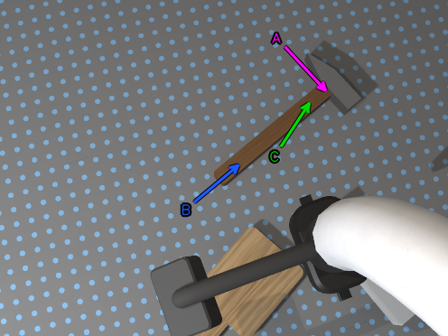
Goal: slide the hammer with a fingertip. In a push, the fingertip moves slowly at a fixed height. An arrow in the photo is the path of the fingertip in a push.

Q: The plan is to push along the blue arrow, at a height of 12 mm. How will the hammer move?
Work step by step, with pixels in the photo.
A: The push goes from (194, 201) to (238, 165).
In the photo, it goes mostly right.
The center of mass is at (326, 92).
The push's line passes through the center of mass.
Pushing right, through the center of mass, slides it with almost no turn.
Answer: It slides along with almost no turn.
